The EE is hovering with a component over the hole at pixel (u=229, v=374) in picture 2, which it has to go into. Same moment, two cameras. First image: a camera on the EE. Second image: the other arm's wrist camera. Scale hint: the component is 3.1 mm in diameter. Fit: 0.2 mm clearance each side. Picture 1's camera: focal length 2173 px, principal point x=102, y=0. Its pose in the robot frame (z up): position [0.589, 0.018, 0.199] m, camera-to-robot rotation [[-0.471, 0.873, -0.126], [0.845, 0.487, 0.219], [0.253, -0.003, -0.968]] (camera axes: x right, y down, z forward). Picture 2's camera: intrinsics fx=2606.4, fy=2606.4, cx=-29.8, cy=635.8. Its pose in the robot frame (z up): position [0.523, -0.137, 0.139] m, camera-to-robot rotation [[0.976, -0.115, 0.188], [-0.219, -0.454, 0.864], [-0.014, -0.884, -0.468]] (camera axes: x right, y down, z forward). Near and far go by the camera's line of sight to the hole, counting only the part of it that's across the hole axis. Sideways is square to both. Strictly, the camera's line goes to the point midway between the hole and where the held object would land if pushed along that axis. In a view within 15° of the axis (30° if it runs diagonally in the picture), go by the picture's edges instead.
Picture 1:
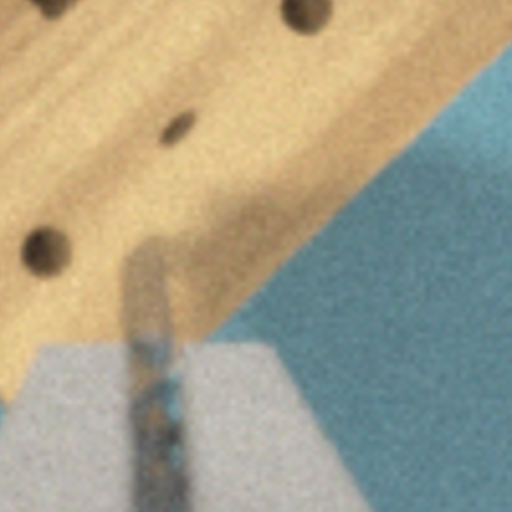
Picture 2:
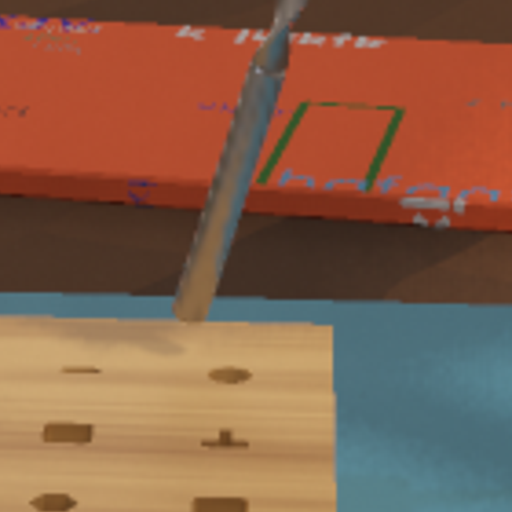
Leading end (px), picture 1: x=142, y=267
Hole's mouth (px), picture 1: x=46, y=252
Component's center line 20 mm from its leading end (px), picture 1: x=148, y=347
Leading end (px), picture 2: x=187, y=316
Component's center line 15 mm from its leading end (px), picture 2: x=239, y=156
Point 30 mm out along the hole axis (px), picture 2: x=242, y=16
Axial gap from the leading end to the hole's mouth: 3.4 mm
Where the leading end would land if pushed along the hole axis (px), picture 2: x=186, y=353
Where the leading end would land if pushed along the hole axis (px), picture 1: x=128, y=261
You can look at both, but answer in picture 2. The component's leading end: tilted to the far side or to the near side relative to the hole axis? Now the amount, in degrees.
Far side, 5°
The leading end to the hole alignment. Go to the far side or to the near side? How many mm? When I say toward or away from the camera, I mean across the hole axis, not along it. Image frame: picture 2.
Near side, 4.5 mm
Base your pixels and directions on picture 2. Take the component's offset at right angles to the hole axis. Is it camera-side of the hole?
No.
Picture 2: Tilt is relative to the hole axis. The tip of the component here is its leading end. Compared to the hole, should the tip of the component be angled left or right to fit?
Right.
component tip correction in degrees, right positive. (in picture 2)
15
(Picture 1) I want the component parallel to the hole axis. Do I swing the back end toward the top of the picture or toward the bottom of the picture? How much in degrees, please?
Up, 12°
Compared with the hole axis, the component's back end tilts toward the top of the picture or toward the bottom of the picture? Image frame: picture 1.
Down
